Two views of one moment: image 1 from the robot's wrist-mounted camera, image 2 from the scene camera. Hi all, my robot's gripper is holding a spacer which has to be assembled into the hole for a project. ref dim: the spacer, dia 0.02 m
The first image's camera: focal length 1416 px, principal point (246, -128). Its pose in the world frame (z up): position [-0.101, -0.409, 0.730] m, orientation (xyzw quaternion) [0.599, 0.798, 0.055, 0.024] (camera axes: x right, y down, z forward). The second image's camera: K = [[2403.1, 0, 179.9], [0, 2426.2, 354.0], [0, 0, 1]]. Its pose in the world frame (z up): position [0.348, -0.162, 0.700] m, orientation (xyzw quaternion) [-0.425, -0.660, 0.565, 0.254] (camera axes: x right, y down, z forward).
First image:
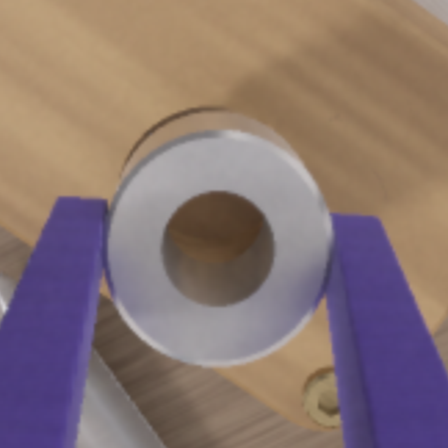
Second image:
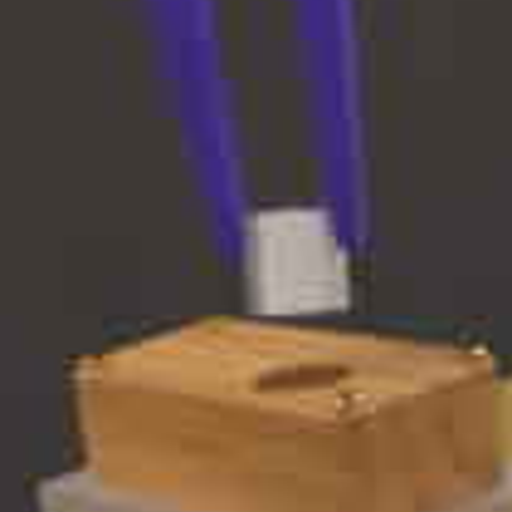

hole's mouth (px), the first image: (211, 196)
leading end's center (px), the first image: (214, 213)
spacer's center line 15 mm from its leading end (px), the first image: (217, 238)
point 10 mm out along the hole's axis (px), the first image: (211, 230)
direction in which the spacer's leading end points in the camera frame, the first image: [-0.04, 0.09, 1.00]
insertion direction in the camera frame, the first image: [-0.03, -0.12, 0.99]
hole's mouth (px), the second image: (302, 377)
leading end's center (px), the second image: (298, 311)
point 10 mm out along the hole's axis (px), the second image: (295, 328)
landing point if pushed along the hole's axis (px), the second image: (307, 373)
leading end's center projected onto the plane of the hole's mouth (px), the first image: (214, 171)
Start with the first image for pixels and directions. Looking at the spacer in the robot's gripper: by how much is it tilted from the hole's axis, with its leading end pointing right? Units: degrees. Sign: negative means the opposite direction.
-1
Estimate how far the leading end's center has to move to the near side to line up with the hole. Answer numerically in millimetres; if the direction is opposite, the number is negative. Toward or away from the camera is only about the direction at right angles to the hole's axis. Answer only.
-3
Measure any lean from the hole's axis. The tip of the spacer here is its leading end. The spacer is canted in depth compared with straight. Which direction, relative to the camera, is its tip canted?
Away from the camera
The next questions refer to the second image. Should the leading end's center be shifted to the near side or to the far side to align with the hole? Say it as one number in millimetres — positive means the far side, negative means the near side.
-3
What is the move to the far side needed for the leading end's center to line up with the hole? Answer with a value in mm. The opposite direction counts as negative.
-3
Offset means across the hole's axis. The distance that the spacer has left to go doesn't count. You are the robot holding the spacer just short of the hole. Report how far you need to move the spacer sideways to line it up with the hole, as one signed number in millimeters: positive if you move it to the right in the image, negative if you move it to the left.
-1 mm
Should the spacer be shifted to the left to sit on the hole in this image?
Yes
